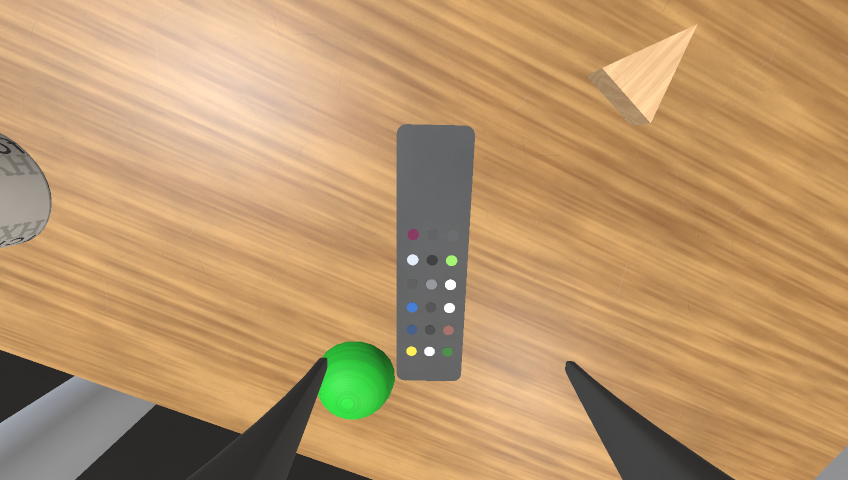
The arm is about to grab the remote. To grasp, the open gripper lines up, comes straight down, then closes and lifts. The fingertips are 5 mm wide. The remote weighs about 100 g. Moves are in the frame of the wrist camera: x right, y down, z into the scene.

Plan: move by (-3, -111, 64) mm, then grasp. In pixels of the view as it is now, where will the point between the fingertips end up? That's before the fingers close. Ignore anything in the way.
(433, 128)

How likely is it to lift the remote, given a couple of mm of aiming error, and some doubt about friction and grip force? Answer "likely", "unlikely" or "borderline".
borderline

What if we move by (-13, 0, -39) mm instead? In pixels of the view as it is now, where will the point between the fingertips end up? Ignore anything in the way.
(405, 423)

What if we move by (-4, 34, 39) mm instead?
(432, 402)

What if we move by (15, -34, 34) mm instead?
(473, 266)

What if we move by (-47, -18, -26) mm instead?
(294, 335)

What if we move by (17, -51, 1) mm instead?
(491, 230)

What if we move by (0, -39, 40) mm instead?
(441, 255)

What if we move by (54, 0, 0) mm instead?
(589, 364)
